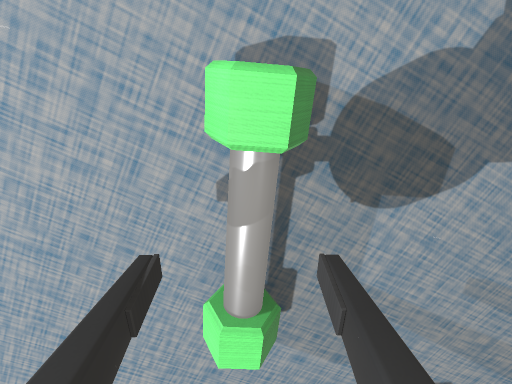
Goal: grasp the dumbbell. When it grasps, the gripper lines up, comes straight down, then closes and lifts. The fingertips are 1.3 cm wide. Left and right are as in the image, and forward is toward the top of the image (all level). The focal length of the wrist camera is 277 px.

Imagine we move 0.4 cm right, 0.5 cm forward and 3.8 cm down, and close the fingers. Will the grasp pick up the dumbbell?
Yes

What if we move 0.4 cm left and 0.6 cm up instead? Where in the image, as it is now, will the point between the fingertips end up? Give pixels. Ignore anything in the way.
(229, 273)

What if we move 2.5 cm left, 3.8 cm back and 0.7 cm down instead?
(194, 316)
